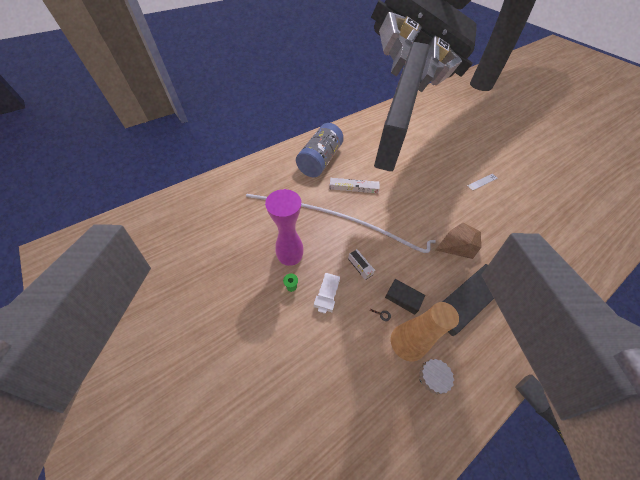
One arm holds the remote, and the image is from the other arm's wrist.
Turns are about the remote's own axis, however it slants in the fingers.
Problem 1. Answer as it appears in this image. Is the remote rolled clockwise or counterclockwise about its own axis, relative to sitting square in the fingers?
counterclockwise

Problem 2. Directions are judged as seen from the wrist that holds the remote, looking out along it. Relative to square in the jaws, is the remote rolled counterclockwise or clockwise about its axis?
clockwise

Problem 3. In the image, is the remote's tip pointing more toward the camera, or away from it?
toward

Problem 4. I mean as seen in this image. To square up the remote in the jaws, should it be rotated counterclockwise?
no
